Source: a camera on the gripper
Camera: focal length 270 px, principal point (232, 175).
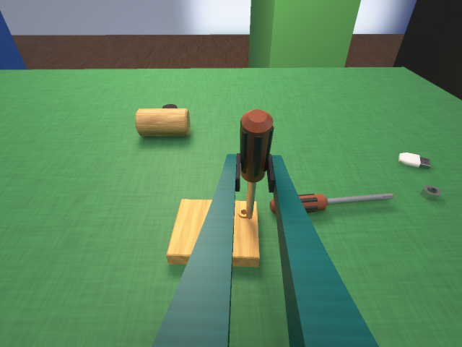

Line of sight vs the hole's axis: 44.1 degrees
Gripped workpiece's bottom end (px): (249, 216)
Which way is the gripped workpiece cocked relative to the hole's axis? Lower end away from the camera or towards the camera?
Away
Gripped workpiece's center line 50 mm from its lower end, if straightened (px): (252, 162)
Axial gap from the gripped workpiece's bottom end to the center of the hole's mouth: 0.9 mm
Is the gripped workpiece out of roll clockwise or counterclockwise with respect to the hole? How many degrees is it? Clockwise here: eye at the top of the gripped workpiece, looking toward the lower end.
Hard to tell from this view: probably between 13.0 degrees clockwise and 35.0 degrees counterclockwise. A closer look or another angle would help.
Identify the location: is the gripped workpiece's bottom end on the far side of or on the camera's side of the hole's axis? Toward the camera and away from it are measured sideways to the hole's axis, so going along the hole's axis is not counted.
Camera's side
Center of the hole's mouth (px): (244, 211)
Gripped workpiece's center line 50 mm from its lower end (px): (252, 182)
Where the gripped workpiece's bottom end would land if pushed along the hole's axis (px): (249, 217)
